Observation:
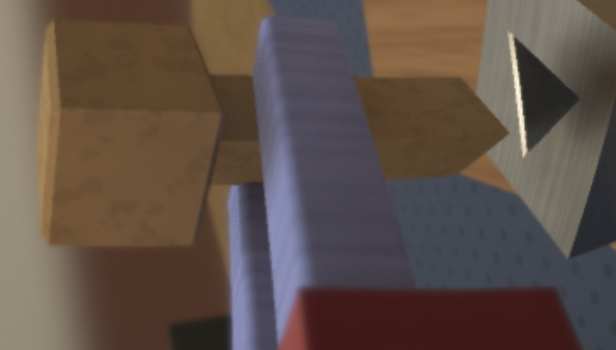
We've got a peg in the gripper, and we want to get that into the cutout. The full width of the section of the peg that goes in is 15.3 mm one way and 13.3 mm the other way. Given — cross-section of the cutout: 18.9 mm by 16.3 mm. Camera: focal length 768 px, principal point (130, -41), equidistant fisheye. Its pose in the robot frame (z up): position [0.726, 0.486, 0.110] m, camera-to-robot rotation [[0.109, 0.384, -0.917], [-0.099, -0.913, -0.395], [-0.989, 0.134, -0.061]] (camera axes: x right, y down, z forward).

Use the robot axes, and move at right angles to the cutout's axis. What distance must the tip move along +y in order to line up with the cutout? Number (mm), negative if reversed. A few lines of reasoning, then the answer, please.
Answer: Move down in the image ≈ -2.8 mm, along [0.64, -0.77, 0.00]
Move farther from the camera ≈ -2.4 mm, along [-0.77, -0.64, 0.00]
y: -2.8 × -0.77 + -2.4 × -0.64 = 3.7 mm
Answer: +3.7
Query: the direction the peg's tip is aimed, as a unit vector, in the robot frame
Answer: [-0.02, -0.22, -0.98]
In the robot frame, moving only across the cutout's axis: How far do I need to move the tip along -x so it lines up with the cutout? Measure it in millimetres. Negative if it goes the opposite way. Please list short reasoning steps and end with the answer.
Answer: Move down in the image ≈ -2.8 mm, along [0.64, -0.77, 0.00]
Move farther from the camera ≈ -2.4 mm, along [-0.77, -0.64, 0.00]
x: -2.8 × 0.64 + -2.4 × -0.77 = 0.1 mm
Answer: -0.1
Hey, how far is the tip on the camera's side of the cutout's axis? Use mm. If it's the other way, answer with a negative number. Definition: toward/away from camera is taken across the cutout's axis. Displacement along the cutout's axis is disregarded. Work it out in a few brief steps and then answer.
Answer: Tip at (480, 128), cutout at (535, 95)
Gap along the axis ≈ 9.5 mm
Pushed straight in, it lands at (531, 115)
Its miss has a component of 7.8 px farther from the camera
Scale that way ≈ 3.3 px/mm
Offset = 7.8 / 3.3 = 2.4 mm
Answer: -2.4
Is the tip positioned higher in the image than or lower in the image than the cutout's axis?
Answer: Lower
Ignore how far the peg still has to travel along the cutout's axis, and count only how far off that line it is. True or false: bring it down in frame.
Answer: False
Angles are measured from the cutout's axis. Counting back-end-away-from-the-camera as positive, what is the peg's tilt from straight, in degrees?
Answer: -9 degrees
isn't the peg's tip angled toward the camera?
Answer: no
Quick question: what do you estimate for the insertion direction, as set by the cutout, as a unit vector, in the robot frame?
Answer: [0.00, 0.00, -1.00]
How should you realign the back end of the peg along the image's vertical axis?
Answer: Tilt it down
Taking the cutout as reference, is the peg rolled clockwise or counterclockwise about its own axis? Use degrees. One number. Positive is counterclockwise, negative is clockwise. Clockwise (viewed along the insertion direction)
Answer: -1
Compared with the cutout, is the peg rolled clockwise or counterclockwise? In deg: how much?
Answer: 1° clockwise
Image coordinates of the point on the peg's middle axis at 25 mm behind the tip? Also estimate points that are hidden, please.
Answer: (332, 132)
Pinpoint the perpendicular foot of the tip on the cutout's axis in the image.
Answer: (483, 108)
